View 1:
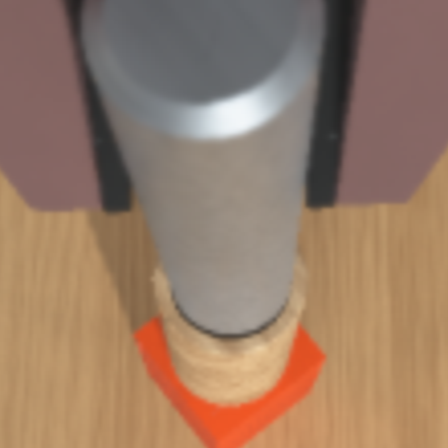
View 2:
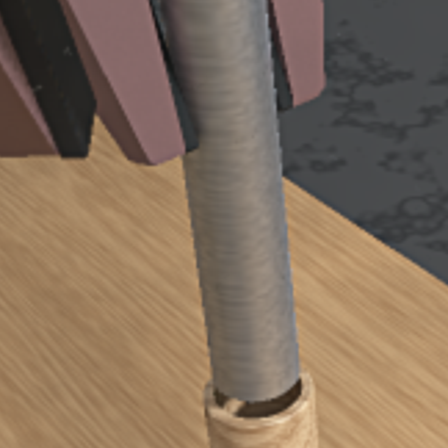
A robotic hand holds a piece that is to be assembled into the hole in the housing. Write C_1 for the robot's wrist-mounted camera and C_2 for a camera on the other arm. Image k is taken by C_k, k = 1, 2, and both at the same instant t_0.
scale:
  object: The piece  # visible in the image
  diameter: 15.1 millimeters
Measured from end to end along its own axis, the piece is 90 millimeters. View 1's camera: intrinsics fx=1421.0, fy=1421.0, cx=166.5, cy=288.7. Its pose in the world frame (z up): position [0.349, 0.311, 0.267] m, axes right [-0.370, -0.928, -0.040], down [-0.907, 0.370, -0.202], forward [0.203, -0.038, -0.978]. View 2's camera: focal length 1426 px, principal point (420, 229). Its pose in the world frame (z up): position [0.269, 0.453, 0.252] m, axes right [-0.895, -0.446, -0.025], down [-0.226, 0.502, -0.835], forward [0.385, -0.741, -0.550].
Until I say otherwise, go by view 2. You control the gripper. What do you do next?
Tilt the piece's top 2 deg away from the camera, pivoting on its tip. Then slide it straight in.
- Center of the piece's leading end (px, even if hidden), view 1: (231, 275)
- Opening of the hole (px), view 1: (230, 279)
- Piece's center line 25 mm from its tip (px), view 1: (226, 233)
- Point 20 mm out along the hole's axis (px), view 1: (231, 241)
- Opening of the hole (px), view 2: (258, 389)
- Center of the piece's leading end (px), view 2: (257, 378)
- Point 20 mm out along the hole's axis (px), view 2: (247, 296)
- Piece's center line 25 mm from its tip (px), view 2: (243, 263)
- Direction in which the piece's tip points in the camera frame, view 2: [0.02, 0.81, 0.58]
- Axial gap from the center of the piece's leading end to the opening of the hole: 2.3 mm
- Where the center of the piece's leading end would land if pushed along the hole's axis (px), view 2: (258, 389)
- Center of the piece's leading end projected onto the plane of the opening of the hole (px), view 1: (231, 279)

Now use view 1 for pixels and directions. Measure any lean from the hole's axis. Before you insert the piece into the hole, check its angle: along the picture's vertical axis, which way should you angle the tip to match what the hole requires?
Down

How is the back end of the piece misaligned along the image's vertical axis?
Tilted down
